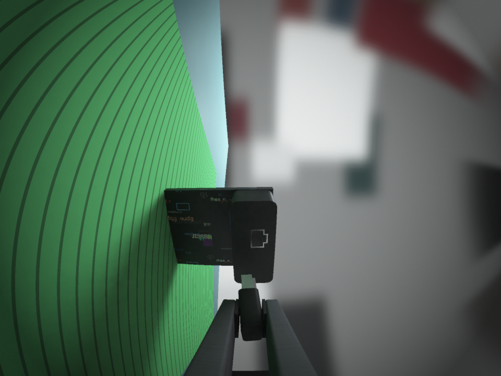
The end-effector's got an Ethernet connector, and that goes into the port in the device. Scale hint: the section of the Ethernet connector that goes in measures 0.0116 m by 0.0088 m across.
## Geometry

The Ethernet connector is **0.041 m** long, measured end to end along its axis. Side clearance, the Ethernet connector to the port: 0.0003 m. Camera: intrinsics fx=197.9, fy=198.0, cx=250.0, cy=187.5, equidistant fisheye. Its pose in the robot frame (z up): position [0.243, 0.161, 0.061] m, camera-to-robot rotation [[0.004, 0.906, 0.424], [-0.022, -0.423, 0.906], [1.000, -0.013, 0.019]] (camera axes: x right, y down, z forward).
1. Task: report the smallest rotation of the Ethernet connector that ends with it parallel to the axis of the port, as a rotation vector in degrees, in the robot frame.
[4, -1, 0]
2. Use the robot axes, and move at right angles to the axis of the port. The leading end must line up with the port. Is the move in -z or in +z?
+z
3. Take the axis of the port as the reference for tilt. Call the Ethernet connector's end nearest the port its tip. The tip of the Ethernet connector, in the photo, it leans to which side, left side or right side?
left
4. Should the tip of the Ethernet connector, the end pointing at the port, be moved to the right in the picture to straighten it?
Yes
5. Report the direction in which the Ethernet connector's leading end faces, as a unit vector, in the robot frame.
[0.14, 0.99, -0.07]
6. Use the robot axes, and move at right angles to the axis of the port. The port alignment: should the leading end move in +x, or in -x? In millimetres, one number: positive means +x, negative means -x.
-24.3
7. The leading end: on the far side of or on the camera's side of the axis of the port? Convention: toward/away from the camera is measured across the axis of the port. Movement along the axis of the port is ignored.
far side
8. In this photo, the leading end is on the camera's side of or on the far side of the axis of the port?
far side
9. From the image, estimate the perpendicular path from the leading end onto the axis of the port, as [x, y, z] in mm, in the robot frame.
[-24.3, 3.5, 7.6]
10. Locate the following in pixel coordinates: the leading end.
(246,280)
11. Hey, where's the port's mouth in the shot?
(257,238)
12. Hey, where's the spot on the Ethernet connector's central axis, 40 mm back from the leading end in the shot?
(252,331)
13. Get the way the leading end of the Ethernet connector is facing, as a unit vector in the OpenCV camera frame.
[-0.09, -0.29, 0.95]
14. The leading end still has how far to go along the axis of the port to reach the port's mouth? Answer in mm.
13.3 mm
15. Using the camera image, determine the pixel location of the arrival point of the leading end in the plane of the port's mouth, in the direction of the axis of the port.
(246,268)
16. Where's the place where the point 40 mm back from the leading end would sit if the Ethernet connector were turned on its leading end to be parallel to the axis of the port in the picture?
(246,332)
